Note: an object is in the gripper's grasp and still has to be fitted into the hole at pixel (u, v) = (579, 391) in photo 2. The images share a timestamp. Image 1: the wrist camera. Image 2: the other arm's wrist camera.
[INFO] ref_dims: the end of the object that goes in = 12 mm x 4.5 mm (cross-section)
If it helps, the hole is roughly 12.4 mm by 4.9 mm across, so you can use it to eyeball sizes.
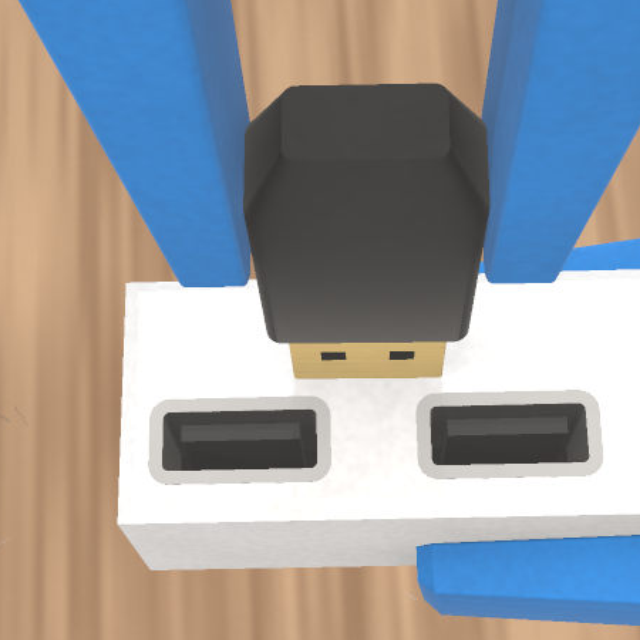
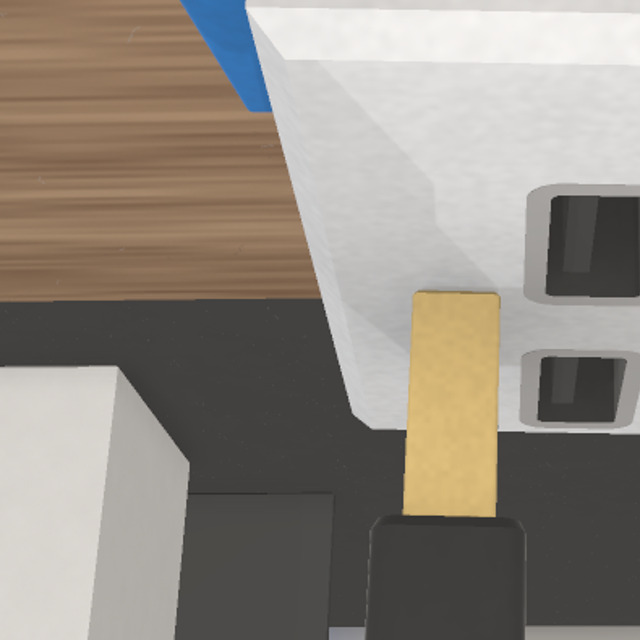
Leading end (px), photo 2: [457, 330]
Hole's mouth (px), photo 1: [239, 440]
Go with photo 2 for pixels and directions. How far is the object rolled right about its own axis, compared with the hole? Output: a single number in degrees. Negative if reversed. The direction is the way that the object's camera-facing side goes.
1
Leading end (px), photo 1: [367, 353]
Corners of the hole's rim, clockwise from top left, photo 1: [163, 412], [316, 409], [317, 468], [161, 471]
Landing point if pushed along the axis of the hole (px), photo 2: [457, 327]
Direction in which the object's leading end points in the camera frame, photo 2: [0.02, -0.90, 0.43]
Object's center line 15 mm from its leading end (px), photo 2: [448, 608]
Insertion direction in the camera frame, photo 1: [0.05, 0.35, 0.94]
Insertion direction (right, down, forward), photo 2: [0.02, -0.90, 0.43]
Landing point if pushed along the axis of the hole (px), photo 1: [367, 353]
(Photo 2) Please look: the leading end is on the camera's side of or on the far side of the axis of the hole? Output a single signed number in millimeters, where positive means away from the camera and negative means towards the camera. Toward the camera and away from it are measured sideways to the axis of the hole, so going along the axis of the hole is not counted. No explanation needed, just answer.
-10.5
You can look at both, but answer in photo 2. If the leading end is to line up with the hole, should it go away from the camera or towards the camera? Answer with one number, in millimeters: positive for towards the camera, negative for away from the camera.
-10.5
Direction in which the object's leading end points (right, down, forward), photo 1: [0.05, 0.35, 0.94]
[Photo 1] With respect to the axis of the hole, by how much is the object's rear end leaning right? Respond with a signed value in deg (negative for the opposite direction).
0
